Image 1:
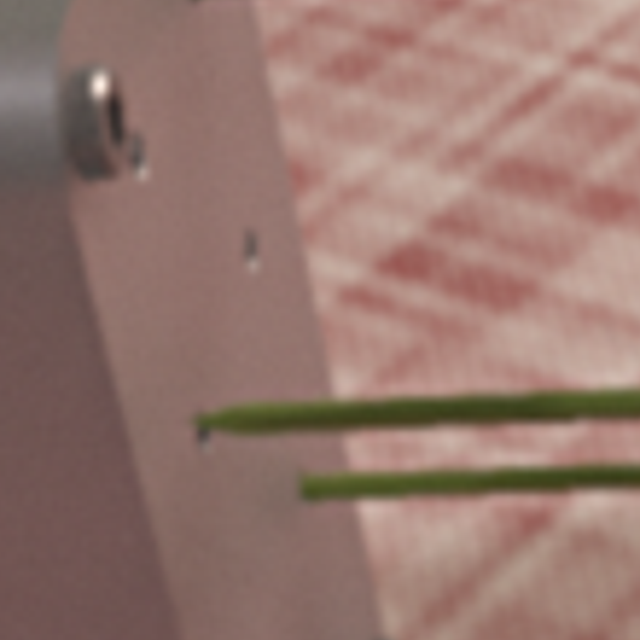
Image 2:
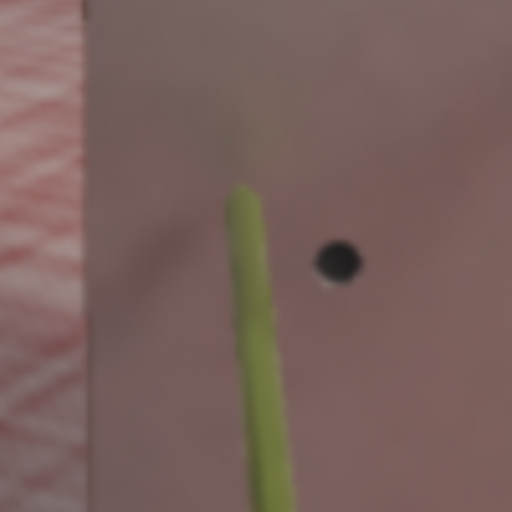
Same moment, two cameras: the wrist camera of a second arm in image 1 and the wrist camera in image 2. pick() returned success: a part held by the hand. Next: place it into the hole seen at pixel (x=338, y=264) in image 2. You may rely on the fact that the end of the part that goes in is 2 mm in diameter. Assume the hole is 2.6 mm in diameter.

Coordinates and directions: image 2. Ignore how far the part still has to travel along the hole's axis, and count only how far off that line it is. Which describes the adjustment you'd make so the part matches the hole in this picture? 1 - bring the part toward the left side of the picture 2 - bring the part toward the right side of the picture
2
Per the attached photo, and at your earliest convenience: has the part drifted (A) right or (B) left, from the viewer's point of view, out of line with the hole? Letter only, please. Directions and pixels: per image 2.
B
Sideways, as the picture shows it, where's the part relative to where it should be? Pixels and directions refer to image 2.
Too far left
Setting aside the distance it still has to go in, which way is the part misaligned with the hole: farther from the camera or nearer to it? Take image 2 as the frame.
Nearer
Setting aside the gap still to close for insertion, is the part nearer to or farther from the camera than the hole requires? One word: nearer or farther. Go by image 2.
nearer
